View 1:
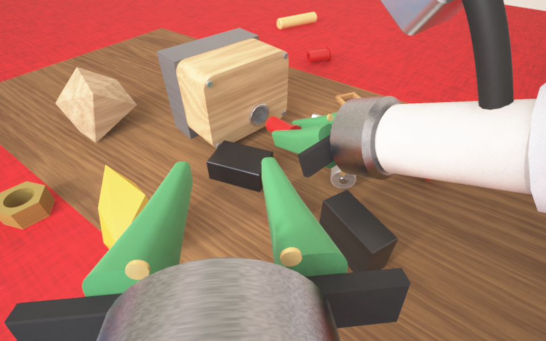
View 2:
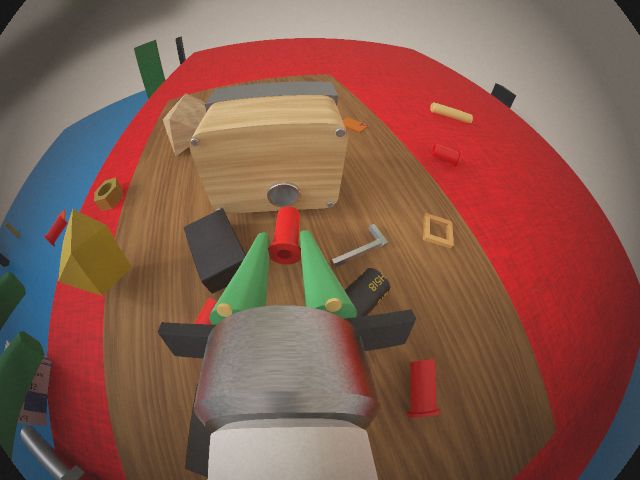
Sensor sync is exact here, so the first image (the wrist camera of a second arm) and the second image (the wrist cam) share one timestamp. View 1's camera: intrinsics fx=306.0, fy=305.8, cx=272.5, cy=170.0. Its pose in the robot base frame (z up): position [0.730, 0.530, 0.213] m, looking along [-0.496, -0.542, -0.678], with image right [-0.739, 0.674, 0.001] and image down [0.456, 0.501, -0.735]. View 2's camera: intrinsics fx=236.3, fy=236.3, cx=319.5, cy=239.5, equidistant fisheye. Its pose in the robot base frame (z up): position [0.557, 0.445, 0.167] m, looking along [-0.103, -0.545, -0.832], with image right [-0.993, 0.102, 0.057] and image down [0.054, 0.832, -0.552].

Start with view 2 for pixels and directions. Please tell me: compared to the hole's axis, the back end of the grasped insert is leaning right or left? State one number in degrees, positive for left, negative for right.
6

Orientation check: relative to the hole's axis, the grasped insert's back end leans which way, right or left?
left

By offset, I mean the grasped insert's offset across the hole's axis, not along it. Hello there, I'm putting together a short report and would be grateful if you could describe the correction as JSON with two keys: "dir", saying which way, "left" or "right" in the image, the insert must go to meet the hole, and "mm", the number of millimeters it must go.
{"dir": "left", "mm": 3.4}

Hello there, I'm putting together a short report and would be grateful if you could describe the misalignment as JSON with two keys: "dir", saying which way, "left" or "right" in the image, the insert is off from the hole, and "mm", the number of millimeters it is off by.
{"dir": "right", "mm": 3.4}

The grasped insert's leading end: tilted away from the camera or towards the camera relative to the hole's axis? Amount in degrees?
7° away

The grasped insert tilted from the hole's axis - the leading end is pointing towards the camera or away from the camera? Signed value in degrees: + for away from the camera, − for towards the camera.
7

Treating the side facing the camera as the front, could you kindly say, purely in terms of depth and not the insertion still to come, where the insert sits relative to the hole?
Behind it

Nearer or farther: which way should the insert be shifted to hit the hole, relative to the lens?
Nearer
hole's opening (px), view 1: [260, 115]
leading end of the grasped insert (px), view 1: [272, 123]
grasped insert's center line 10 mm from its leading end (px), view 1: [278, 127]
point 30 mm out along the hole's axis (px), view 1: [281, 128]
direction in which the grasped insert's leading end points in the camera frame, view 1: [-0.60, -0.45, 0.67]
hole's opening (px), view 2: [283, 196]
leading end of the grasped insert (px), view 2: [288, 214]
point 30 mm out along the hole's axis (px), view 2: [284, 231]
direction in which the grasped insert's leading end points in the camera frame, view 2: [-0.02, -0.76, 0.65]
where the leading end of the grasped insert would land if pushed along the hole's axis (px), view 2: [288, 200]
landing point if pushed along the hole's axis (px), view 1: [262, 117]
